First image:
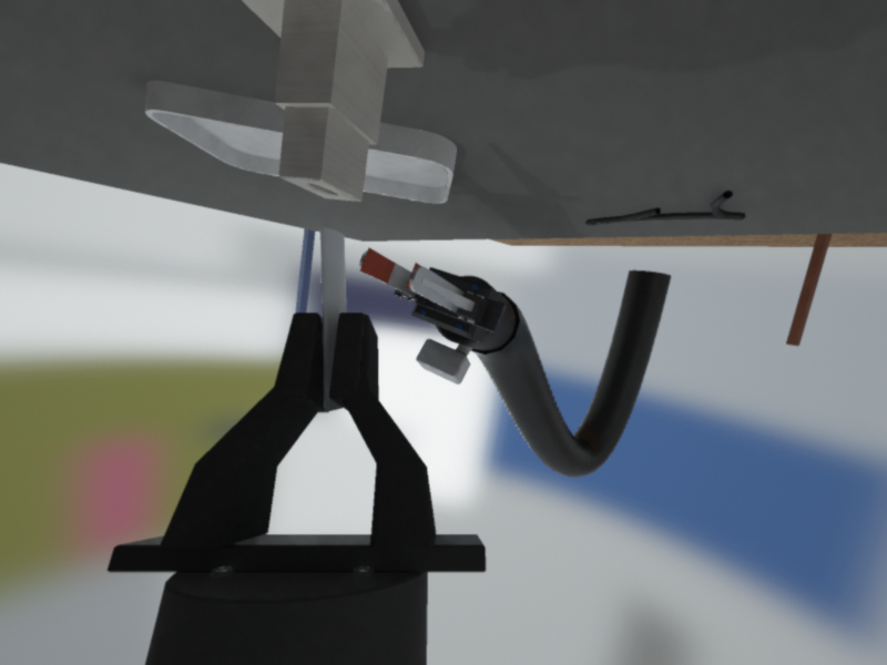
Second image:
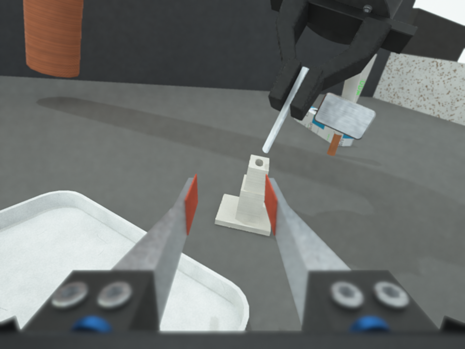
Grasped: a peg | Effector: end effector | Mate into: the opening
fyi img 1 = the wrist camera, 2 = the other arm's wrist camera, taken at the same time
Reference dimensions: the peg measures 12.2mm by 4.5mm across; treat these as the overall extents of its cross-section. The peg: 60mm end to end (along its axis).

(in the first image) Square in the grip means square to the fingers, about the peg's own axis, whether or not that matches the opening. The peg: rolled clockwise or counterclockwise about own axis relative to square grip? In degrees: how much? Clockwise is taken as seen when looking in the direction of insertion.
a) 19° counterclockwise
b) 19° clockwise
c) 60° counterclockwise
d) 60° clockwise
a

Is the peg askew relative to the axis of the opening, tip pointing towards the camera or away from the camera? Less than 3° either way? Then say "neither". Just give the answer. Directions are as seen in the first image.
away

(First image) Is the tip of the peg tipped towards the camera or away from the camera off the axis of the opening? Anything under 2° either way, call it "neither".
away

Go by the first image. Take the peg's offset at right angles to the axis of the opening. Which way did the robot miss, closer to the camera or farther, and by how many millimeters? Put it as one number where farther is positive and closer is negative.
+2.6 mm

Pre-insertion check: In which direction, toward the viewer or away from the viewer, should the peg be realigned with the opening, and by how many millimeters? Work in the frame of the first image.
Toward the viewer, 2.6 mm

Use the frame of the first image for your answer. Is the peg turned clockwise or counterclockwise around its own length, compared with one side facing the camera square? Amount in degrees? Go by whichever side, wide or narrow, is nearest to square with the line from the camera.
counterclockwise, 35°

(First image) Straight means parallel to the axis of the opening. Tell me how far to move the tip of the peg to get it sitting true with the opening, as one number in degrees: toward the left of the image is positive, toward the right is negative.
-8°

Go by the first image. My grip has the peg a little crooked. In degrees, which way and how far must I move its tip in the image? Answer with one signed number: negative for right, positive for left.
-8°
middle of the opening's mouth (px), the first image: (323, 190)
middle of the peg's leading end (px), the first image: (332, 232)
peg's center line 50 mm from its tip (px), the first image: (336, 378)
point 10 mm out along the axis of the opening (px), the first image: (319, 221)
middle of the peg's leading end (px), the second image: (265, 150)
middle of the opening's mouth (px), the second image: (259, 162)
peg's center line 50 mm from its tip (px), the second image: (298, 83)
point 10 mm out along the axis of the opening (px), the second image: (262, 150)
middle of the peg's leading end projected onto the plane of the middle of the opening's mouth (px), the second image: (261, 165)
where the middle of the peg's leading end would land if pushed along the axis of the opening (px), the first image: (336, 195)

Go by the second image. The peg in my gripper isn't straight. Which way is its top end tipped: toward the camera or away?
Away from the camera.

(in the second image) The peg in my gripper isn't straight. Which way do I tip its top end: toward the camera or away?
Toward the camera.
